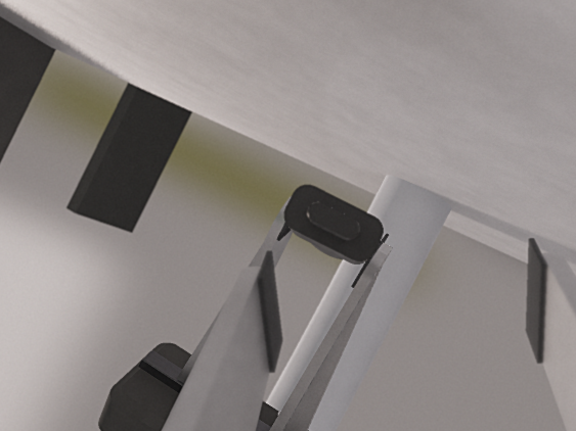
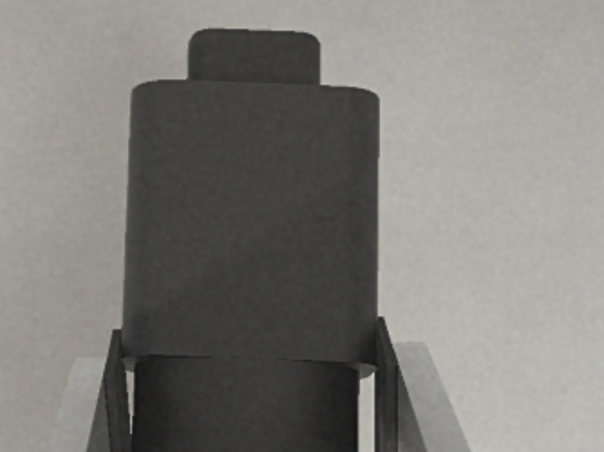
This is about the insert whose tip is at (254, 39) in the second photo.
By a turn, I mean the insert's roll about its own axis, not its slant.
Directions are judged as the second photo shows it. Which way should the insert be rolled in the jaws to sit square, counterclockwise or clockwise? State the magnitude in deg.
Counterclockwise, 5.5 degrees

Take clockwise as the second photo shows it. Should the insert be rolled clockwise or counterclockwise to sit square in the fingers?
Counterclockwise

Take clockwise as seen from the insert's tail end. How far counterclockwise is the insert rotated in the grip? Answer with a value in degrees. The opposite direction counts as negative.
-5.5
